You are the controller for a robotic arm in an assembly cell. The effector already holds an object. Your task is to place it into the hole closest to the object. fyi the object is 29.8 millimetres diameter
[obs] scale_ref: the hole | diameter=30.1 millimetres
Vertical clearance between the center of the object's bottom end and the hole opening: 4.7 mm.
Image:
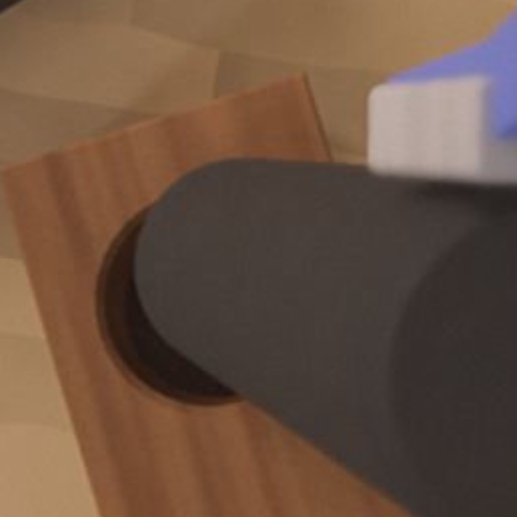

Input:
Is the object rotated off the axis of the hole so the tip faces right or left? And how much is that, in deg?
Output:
12 deg left
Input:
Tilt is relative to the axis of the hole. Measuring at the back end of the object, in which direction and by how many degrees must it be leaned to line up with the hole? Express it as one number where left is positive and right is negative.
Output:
+12°
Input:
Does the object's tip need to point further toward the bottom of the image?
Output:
Yes
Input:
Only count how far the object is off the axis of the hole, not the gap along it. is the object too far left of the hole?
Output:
no
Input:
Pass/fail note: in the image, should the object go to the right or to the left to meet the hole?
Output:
To the left
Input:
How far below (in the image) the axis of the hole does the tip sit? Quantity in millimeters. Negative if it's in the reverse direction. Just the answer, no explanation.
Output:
-5.1
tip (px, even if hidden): (238, 263)
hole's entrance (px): (208, 301)
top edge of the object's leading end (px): (239, 171)
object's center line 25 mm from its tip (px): (278, 278)
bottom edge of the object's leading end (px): (237, 355)
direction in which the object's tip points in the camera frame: [-0.05, -0.06, 1.00]
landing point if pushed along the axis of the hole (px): (238, 265)
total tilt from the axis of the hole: 14 deg
